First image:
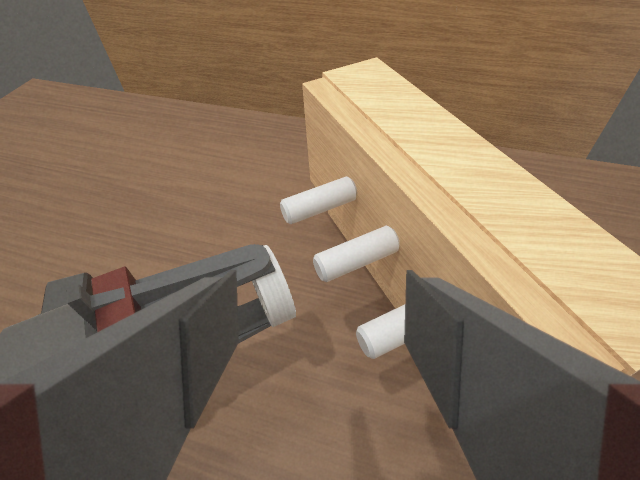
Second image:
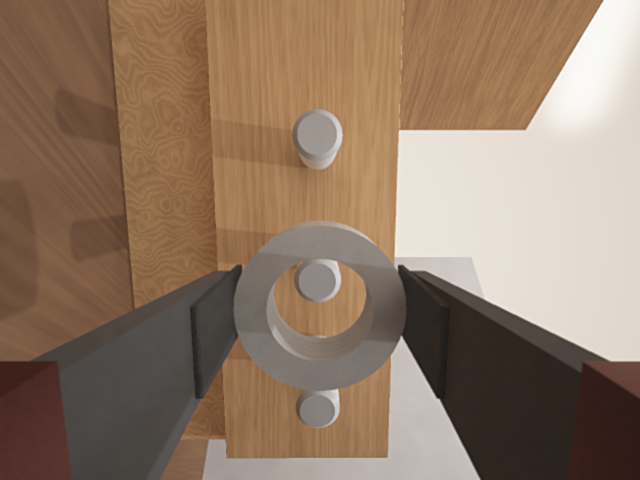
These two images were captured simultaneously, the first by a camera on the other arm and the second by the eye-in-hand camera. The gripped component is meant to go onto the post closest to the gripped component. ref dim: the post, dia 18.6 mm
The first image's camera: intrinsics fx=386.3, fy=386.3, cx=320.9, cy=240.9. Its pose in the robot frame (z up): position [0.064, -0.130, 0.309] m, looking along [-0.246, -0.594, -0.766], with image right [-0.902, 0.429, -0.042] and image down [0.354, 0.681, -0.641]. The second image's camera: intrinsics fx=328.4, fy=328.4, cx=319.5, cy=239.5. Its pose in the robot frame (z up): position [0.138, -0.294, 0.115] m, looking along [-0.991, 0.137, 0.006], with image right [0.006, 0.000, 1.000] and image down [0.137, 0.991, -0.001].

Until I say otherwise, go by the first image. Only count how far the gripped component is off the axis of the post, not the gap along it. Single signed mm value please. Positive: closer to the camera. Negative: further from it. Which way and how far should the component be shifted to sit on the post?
1
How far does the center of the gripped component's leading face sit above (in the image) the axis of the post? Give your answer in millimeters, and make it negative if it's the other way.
3
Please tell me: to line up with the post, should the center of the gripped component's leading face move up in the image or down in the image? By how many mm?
3 mm down
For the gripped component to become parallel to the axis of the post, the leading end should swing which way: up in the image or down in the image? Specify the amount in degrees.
0°
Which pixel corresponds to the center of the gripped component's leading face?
(280, 280)
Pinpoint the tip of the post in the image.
(317, 269)
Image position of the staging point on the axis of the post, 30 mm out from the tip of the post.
(272, 288)
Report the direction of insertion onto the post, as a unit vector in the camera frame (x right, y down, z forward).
[0.90, -0.36, 0.25]
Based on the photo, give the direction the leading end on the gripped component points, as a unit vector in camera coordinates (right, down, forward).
[0.90, -0.36, 0.25]
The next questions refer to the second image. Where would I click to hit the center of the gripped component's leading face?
(319, 294)
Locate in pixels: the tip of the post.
(317, 281)
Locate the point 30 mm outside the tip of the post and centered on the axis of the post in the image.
(317, 308)
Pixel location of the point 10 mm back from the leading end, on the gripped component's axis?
(319, 305)
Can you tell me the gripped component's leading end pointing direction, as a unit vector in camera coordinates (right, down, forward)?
[0.00, -0.15, 0.99]
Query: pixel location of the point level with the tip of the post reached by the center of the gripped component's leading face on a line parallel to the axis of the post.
(319, 275)
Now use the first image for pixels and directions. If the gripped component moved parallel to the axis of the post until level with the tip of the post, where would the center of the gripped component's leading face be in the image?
(316, 265)
